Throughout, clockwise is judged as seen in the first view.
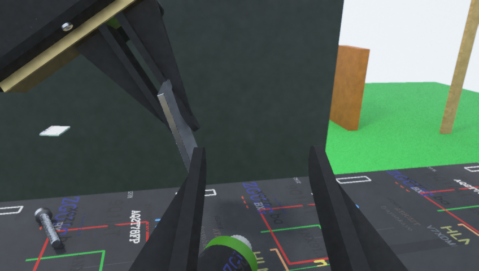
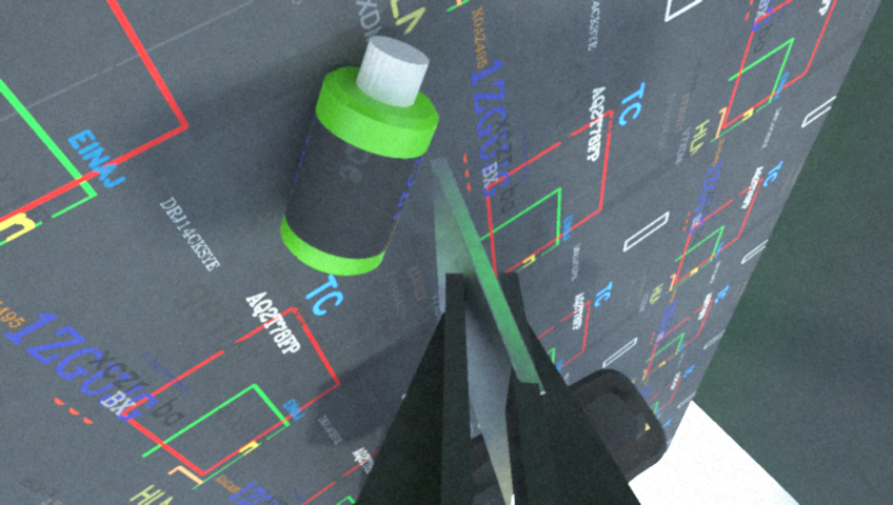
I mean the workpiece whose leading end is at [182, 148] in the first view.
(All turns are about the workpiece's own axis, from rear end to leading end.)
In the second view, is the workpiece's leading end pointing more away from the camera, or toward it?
away

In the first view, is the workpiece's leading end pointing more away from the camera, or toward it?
toward

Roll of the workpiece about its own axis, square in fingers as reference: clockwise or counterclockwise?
clockwise

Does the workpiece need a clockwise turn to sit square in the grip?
no
